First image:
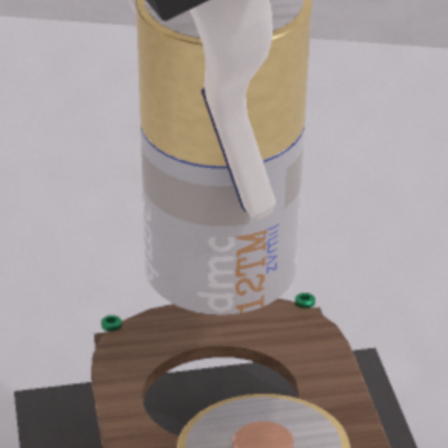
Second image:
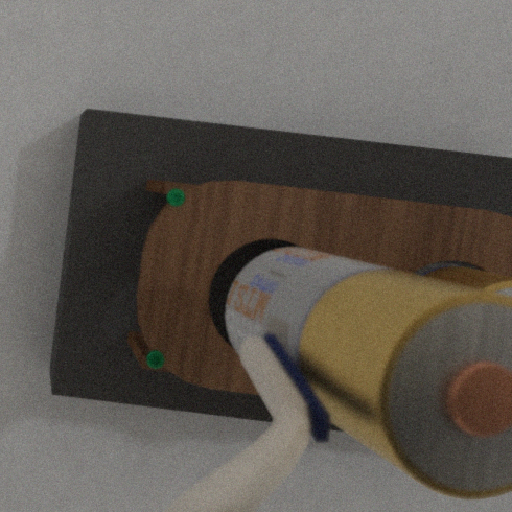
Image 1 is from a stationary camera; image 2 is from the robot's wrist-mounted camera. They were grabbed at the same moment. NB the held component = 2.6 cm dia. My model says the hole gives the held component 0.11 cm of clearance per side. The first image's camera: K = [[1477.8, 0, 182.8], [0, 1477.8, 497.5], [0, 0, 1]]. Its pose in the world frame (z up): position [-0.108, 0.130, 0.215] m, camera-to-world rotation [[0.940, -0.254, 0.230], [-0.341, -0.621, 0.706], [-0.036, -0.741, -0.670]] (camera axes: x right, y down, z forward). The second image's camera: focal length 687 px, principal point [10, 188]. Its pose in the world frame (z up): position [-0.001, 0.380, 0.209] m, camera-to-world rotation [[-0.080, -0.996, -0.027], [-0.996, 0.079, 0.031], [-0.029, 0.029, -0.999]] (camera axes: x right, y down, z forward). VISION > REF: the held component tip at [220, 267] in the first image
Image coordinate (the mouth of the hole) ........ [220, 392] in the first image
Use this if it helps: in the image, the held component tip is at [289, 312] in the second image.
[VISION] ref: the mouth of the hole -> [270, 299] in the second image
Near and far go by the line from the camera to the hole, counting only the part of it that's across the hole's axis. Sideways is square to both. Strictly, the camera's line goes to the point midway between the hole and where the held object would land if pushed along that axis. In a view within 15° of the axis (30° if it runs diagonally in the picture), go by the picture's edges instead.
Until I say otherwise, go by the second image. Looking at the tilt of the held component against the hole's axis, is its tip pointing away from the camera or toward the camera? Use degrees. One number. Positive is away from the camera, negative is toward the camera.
-4.8

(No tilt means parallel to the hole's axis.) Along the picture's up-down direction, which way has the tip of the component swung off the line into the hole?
Downward

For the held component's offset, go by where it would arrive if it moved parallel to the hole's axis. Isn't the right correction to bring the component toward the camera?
No

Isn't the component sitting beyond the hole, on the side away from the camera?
No

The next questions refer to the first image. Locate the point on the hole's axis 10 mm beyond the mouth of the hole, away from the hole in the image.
[218, 347]

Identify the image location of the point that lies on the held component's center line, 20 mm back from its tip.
[221, 169]

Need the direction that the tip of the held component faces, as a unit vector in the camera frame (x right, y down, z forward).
[0.01, 0.68, 0.74]

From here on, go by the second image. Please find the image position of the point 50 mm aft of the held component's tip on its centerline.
[480, 397]

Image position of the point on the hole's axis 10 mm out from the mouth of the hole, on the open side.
[286, 308]

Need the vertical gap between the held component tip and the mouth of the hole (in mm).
23 mm

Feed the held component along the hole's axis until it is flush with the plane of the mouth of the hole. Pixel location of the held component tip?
[250, 291]

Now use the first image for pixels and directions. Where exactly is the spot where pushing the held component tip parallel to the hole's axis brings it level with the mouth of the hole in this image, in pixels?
[223, 376]

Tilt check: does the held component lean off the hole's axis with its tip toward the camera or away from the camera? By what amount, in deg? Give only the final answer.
Away, 5.3°

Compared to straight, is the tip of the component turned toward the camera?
No
